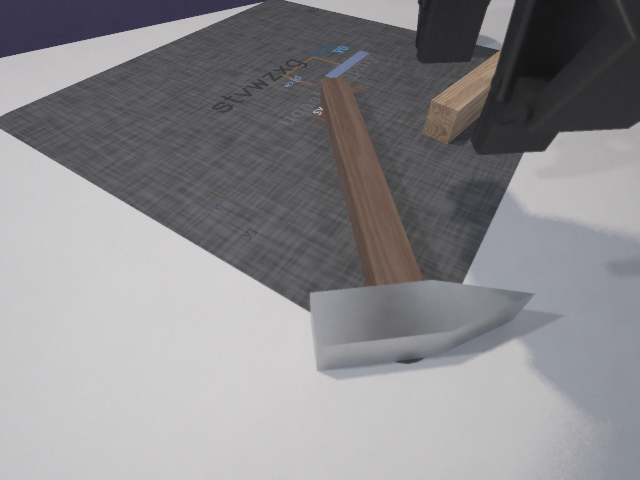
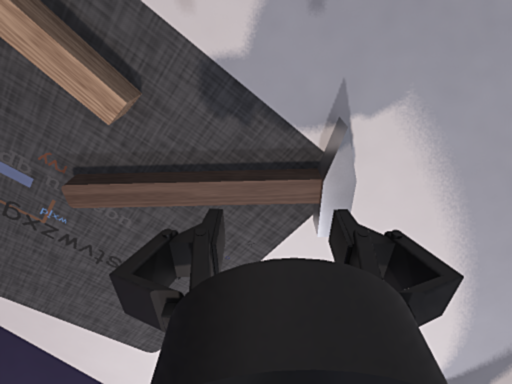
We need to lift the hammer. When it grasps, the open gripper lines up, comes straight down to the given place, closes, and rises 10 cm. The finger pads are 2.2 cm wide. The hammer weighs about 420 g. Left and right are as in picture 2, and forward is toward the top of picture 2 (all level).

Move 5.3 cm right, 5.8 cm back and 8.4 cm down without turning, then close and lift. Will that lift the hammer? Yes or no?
Yes

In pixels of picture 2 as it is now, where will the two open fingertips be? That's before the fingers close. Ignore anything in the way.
[297, 217] and [360, 217]

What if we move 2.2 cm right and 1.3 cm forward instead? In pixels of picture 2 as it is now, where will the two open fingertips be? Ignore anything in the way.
[265, 204] and [376, 204]

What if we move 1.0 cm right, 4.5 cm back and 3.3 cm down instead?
[246, 245] and [325, 245]

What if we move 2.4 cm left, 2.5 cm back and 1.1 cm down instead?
[190, 244] and [282, 245]

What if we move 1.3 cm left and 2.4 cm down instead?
[207, 199] and [300, 200]

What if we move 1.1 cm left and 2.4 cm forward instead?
[199, 186] and [315, 187]

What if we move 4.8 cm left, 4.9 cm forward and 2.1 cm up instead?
[85, 156] and [234, 157]

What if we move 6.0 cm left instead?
[113, 224] and [218, 224]
